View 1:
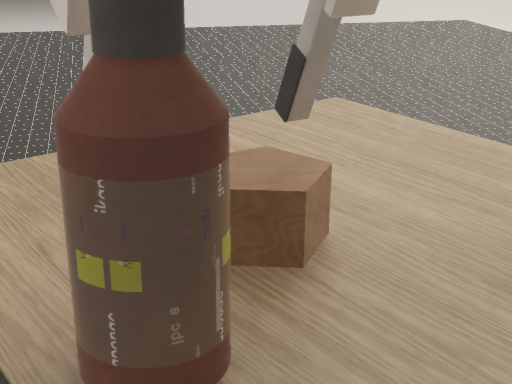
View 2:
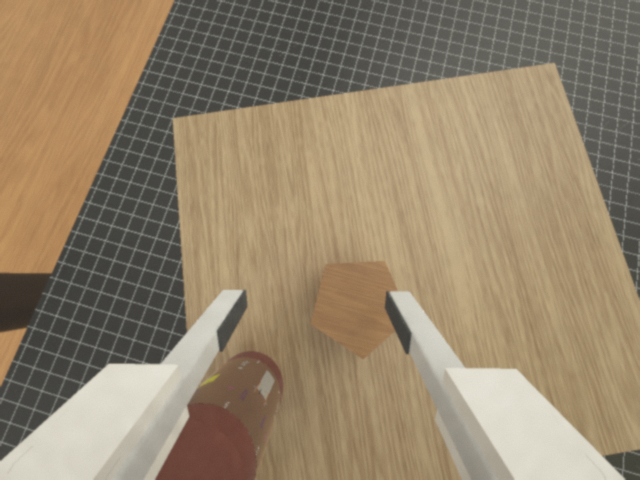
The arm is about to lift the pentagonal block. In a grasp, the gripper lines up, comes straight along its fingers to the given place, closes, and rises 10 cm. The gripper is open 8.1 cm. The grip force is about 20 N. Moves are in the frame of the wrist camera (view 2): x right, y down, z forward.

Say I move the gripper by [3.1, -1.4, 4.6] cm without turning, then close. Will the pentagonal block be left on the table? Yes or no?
No

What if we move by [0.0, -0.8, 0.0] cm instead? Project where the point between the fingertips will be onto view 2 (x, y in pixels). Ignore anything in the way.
[316, 284]

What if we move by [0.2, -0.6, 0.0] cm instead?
[318, 289]
